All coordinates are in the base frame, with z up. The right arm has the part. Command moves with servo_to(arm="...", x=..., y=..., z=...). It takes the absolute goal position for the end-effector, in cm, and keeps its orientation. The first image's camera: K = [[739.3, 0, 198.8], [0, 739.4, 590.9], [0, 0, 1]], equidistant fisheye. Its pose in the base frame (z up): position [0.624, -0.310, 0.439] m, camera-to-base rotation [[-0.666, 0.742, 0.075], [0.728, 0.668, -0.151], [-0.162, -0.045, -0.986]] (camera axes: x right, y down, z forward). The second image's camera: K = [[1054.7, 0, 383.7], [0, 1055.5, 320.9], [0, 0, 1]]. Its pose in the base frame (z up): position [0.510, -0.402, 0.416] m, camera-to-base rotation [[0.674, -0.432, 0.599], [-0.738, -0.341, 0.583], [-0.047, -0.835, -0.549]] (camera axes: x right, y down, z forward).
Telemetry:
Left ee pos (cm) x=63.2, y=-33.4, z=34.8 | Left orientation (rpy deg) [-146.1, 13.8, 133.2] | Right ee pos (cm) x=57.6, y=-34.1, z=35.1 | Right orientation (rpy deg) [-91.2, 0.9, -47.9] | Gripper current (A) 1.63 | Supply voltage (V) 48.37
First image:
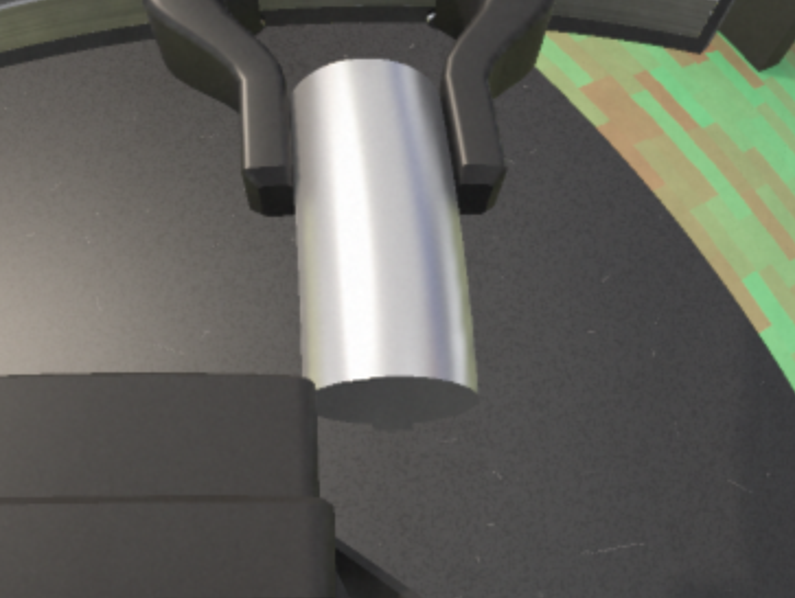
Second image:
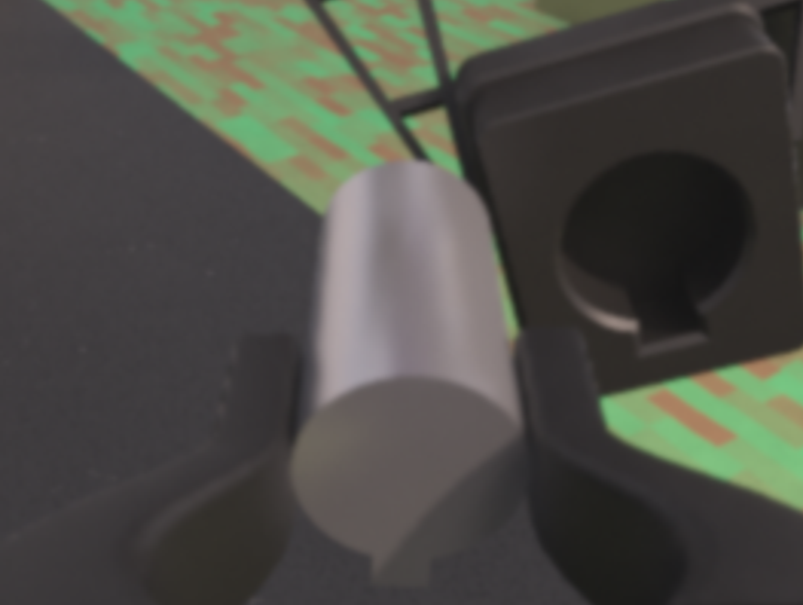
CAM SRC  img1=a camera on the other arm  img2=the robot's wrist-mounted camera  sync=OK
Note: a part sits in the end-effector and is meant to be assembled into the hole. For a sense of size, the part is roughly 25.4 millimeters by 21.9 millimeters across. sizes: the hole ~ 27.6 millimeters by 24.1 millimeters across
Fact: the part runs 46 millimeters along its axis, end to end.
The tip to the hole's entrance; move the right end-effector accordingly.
servo_to(arm="right", x=59.8, y=-36.4, z=34.8)
